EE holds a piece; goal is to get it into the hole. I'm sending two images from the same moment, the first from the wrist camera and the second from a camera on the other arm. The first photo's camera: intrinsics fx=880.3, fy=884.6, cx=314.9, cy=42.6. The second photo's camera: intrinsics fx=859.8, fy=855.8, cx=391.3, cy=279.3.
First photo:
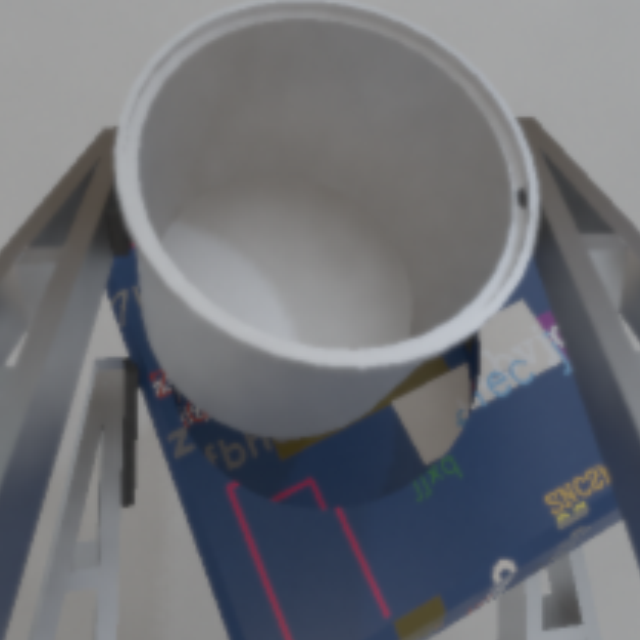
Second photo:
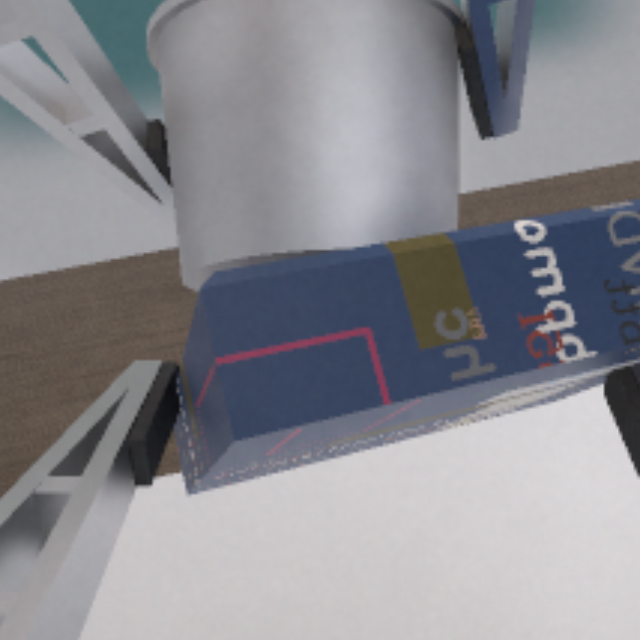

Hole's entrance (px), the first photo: (323, 338)
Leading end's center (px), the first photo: (282, 292)
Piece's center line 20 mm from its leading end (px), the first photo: (305, 229)
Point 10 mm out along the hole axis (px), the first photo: (323, 309)
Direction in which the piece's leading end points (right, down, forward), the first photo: [-0.19, 0.64, 0.75]
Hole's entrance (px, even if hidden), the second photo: (370, 318)
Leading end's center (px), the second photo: (321, 277)
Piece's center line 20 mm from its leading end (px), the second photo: (315, 154)
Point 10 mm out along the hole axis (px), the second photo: (354, 256)
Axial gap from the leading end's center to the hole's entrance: 9.1 mm
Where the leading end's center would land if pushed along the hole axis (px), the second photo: (336, 333)
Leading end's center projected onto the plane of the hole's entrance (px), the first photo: (285, 319)
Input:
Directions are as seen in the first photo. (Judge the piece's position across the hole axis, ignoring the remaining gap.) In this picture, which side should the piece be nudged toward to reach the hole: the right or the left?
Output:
It should be nudged toward the right.
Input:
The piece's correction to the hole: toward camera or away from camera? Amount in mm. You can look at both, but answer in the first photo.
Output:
Toward camera, 3.6 mm.
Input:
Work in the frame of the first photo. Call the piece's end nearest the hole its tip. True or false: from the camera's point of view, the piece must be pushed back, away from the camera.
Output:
False
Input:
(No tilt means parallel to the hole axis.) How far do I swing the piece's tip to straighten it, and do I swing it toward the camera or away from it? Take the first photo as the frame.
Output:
2.9°, toward the camera
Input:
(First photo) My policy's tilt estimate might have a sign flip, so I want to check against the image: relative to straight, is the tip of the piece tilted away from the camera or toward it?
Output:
The tip is tilted away from the camera.
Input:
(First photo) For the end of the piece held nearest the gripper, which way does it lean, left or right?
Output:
right
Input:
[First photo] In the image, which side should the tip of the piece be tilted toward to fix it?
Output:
Right
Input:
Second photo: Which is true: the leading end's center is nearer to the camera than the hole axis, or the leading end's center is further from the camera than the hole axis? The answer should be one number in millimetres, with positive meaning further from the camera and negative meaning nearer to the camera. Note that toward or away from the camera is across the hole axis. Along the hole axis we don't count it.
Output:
4.2
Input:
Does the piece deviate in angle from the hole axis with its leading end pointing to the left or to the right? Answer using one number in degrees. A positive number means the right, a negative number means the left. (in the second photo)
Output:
-11.3
